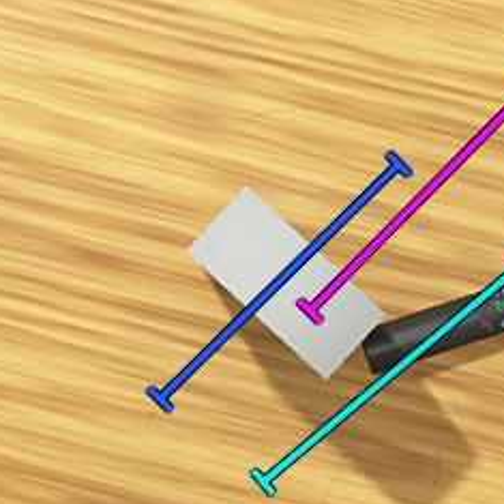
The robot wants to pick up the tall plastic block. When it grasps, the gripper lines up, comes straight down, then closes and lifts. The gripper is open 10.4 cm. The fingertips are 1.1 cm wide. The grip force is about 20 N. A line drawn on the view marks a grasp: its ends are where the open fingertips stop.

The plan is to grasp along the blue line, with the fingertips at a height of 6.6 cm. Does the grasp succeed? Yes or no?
Yes
